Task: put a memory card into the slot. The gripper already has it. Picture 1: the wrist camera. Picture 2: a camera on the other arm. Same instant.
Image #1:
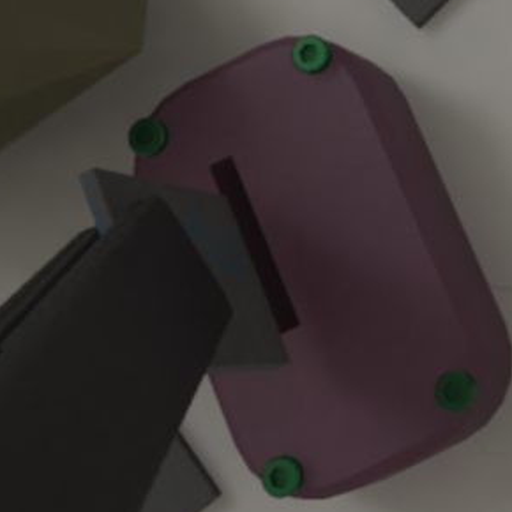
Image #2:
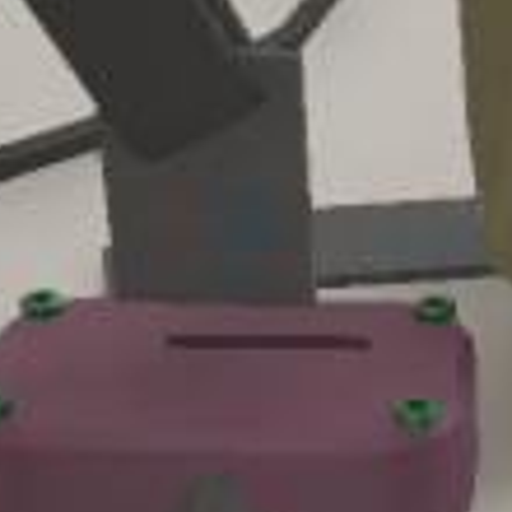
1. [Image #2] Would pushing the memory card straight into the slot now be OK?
Not yet. Move the memory card 5.5 mm right and 1.2 mm closer to the camera. Then slide it straight in.
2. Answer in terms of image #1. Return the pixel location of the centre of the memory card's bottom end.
[251, 281]
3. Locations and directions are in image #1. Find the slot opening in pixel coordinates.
[254, 244]
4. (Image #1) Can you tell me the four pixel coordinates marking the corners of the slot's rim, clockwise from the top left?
[208, 166], [231, 154], [300, 324], [277, 336]
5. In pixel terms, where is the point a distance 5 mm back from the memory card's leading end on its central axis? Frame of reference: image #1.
[234, 280]
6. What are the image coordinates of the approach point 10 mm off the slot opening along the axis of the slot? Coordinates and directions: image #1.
[220, 240]
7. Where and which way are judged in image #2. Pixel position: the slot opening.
[266, 342]
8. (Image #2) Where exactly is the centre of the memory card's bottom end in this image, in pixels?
[217, 301]
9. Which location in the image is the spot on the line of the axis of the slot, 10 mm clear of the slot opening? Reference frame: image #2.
[259, 268]
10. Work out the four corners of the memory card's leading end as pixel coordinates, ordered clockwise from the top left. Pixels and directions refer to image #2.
[120, 294], [316, 300], [314, 309], [116, 302]
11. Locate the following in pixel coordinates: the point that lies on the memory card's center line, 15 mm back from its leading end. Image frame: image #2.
[207, 188]
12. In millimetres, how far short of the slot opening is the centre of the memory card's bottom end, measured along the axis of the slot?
5.4 mm
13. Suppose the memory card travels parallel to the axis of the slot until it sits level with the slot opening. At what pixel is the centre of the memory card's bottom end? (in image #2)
[221, 341]
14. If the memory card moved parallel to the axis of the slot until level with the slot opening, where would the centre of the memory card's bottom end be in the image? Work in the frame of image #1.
[269, 282]
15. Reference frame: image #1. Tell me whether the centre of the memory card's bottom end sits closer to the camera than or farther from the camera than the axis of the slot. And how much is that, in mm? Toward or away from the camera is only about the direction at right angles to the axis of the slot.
2.8 mm closer
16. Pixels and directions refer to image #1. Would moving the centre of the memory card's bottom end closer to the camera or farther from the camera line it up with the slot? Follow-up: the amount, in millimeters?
2.8 mm farther
